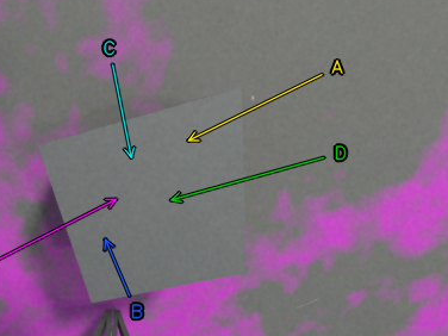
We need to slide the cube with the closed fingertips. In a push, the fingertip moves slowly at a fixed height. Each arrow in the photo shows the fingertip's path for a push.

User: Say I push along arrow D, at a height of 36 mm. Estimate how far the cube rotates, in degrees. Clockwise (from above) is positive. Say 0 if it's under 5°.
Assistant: 0
